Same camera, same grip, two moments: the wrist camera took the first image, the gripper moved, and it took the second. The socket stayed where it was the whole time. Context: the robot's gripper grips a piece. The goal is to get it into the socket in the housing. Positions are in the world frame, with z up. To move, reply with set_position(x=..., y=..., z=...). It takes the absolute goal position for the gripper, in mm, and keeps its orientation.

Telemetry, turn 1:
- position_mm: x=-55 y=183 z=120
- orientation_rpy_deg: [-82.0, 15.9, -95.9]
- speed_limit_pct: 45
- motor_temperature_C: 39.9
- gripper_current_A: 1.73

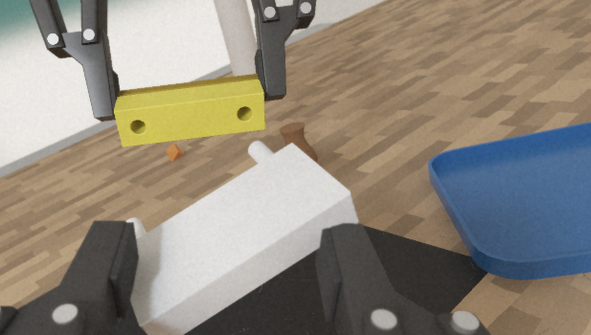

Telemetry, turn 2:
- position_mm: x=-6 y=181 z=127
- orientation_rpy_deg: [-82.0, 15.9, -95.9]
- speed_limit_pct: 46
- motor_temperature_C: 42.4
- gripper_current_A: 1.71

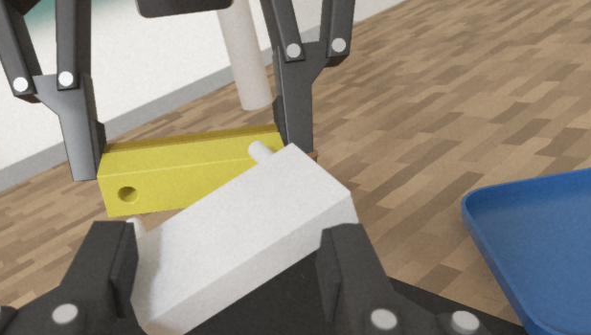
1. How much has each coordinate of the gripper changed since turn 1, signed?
x=49 y=-2 z=7
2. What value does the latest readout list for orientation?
[-82.0, 15.9, -95.9]
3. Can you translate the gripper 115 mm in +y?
set_position(x=-6, y=296, z=127)
